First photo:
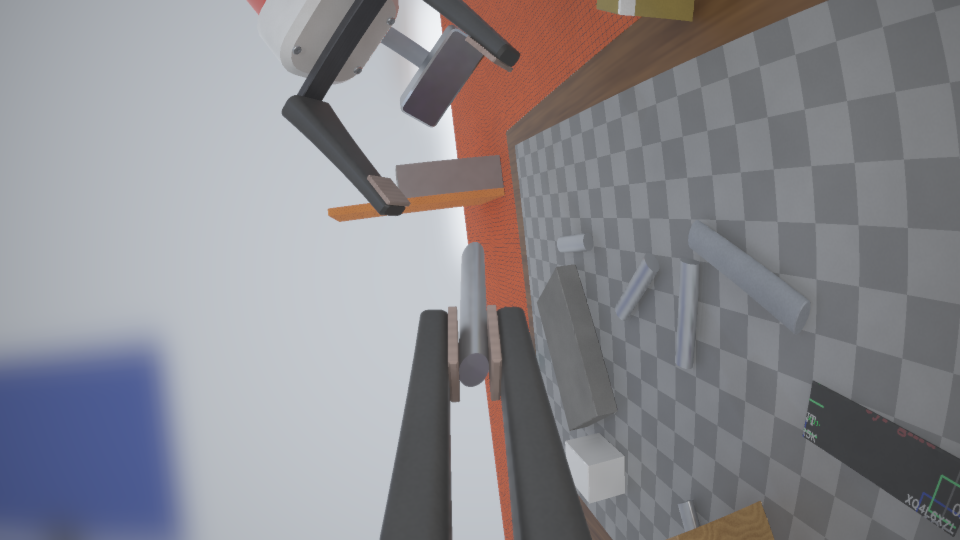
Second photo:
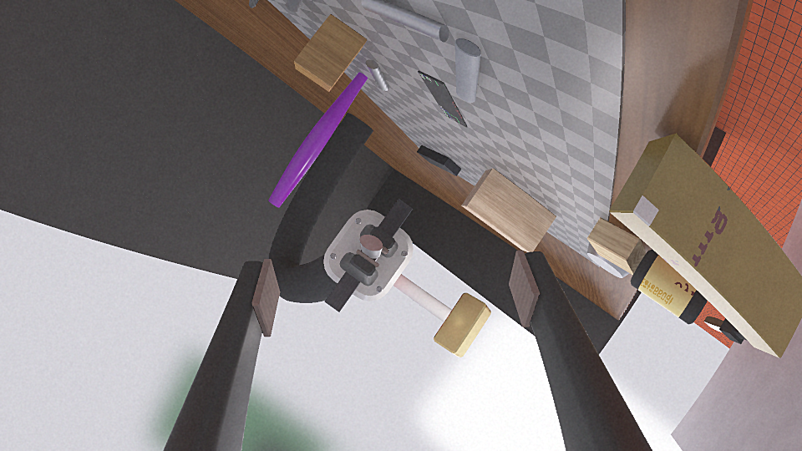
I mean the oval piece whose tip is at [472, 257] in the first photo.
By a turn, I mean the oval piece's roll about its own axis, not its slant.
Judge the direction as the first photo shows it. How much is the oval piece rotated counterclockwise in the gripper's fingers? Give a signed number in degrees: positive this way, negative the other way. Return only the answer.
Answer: -11.9

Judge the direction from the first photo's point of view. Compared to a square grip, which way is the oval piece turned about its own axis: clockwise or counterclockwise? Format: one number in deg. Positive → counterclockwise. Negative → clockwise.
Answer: -11.9

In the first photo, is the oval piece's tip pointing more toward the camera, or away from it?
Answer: away

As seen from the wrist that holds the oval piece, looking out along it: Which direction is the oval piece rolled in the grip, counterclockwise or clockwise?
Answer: clockwise

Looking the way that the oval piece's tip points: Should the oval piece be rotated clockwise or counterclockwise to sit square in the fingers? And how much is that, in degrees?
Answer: 11.9 degrees counterclockwise
